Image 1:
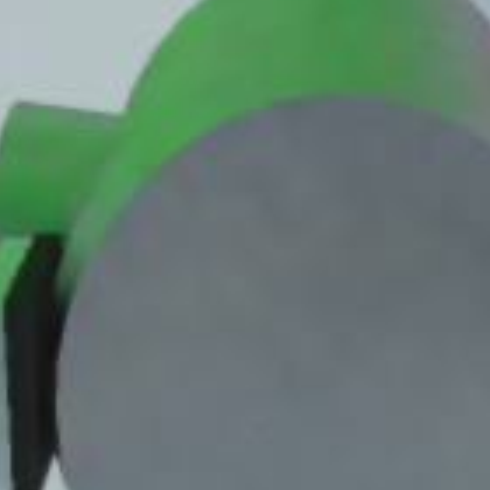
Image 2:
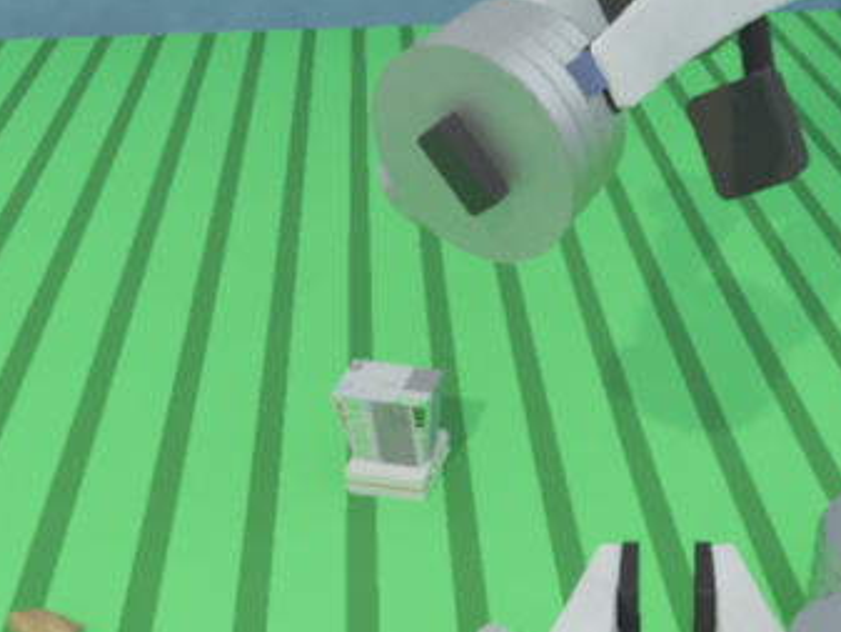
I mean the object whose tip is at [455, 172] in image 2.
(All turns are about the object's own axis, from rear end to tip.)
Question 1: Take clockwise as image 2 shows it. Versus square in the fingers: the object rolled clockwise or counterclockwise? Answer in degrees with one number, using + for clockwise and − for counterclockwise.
-8
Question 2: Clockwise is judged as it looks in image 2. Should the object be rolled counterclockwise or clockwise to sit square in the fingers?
clockwise
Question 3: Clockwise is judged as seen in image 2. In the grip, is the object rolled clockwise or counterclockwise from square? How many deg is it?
8° counterclockwise
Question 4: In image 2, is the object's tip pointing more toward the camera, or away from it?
toward
